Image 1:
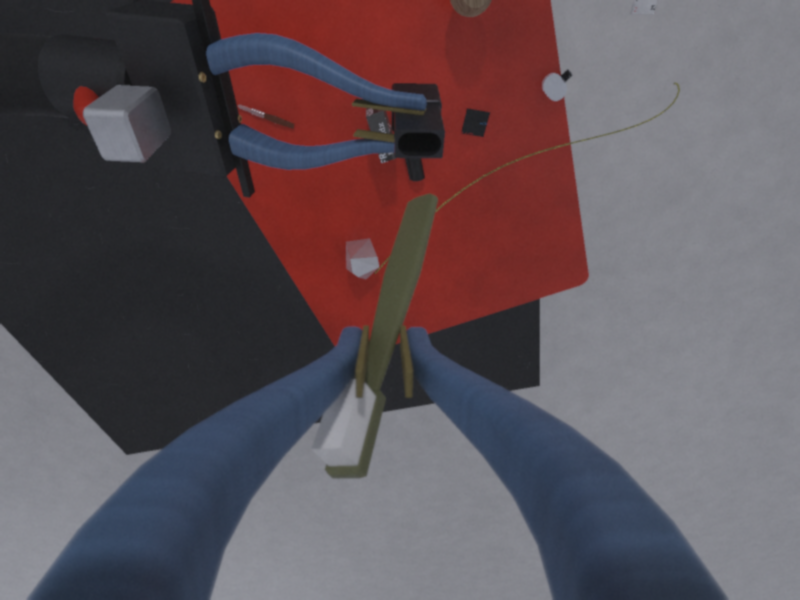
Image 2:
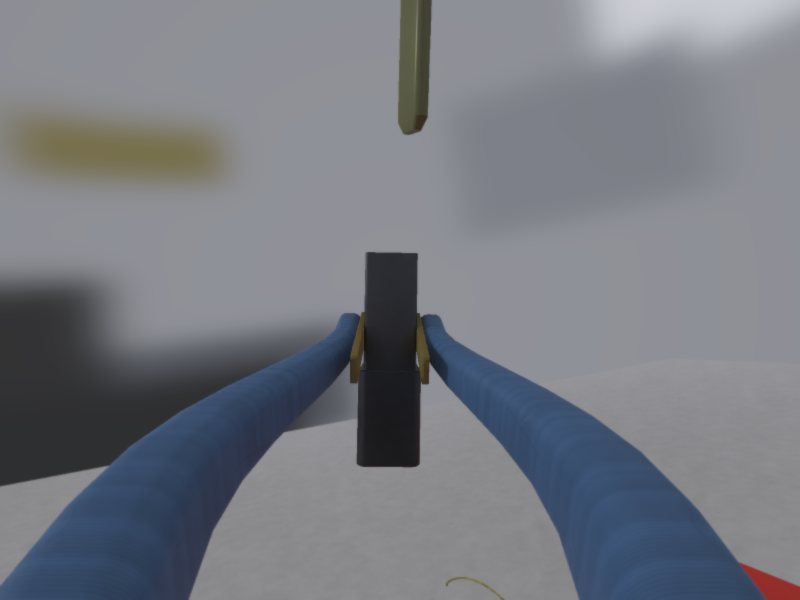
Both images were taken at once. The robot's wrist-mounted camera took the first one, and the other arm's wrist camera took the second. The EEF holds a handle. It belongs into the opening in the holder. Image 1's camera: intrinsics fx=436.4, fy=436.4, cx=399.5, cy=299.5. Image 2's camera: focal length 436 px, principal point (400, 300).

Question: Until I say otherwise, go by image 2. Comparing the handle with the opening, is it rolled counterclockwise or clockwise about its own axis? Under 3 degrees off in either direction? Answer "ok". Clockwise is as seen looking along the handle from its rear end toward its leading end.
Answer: counterclockwise
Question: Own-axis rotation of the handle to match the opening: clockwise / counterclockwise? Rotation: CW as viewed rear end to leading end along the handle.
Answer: clockwise
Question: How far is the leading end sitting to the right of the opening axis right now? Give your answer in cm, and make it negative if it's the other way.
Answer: 0.62
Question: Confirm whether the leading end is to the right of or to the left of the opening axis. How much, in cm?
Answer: right, 0.62 cm
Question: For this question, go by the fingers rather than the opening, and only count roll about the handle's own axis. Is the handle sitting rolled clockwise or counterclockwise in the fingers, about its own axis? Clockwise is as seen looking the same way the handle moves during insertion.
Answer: counterclockwise
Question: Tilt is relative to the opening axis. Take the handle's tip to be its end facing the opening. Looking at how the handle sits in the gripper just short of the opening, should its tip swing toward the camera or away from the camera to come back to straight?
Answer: Its tip should swing 12° toward the camera.
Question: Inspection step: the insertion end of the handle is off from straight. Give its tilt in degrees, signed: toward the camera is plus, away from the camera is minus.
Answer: -12°
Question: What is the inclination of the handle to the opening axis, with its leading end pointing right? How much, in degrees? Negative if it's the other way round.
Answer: -1
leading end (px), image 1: (423, 198)
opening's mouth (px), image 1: (419, 144)
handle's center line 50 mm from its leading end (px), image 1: (404, 264)
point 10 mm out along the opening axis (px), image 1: (420, 153)
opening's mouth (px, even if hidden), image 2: (391, 258)
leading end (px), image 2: (411, 132)
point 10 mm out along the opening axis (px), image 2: (392, 229)
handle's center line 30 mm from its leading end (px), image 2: (414, 37)
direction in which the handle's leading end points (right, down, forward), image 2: [-0.03, 0.99, 0.17]
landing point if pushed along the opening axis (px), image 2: (410, 258)
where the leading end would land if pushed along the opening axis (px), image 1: (418, 155)
